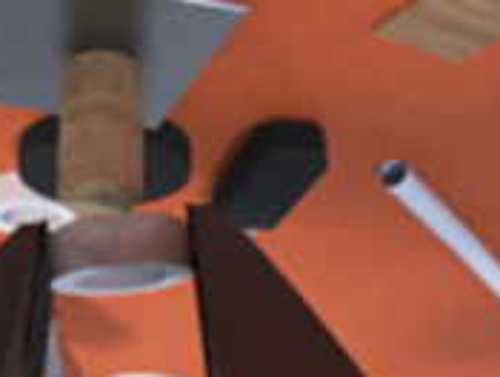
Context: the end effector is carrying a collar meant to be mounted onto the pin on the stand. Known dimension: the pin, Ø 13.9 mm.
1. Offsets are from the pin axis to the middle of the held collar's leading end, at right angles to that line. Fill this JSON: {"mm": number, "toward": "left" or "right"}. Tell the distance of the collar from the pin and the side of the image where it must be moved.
{"mm": 2.8, "toward": "left"}

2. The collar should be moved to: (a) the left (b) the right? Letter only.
a

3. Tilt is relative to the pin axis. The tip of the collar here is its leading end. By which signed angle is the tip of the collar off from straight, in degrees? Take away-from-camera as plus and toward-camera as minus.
-6°

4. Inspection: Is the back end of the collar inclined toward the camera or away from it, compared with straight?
The back end is inclined 6° away from the camera.

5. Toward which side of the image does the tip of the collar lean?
Left

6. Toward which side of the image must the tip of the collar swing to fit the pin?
Right

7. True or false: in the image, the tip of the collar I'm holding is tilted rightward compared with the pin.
False

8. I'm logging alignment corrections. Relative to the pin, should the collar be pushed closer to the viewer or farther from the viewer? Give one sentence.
It should be pushed farther from the viewer.
